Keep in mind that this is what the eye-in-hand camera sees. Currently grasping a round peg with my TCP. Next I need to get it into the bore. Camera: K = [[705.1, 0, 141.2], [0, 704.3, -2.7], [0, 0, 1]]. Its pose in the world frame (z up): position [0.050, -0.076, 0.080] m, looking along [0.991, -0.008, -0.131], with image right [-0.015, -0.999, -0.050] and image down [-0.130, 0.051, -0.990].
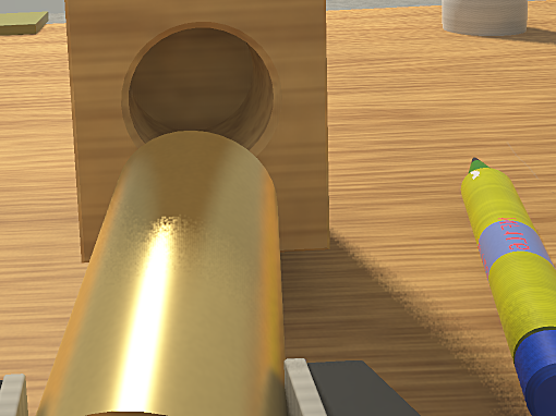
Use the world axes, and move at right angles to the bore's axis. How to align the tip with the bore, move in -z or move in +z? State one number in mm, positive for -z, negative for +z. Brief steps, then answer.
Move right ≈ 5.6 mm, along [0.00, -0.98, 0.22]
Move away from the camera ≈ -8.3 mm, along [0.00, -0.22, -0.98]
z: 5.6 × 0.22 + -8.3 × -0.98 = 9.4 mm
Final answer: -9.4
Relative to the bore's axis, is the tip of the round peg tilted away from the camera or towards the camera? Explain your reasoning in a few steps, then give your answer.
Tip at (195, 203)
30 mm back along its center line: (173, 353)
If it were straight, that would be at (220, 317)
The difference has a component of 27.6 px away from the camera
At about 8.34 px/mm, that's 27.6 / 8.34 = 3.3 mm
Its back end leans asin(3.3 / 30) = 6° that way, so its tip points towards the camera
Final answer: Towards
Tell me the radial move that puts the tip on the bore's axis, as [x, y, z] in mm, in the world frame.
[0.0, -3.6, 9.3]
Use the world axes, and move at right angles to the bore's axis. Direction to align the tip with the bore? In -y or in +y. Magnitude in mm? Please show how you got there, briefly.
Move right ≈ 5.6 mm, along [0.00, -0.98, 0.22]
Move away from the camera ≈ -8.3 mm, along [0.00, -0.22, -0.98]
y: 5.6 × -0.98 + -8.3 × -0.22 = -3.7 mm
Final answer: -y, 3.7 mm
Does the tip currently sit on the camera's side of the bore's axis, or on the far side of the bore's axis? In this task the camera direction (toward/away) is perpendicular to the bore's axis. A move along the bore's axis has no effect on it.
Far side
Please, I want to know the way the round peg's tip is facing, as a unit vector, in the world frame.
[0.97, -0.18, 0.15]
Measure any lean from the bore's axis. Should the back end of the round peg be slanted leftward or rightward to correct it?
It should be slanted rightward.
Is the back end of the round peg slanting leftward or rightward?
It slants leftward.
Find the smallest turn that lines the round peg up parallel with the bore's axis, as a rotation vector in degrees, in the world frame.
[0, 9, 10]
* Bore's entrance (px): (201, 101)
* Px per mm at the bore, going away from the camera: 5.3
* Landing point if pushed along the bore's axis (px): (184, 151)
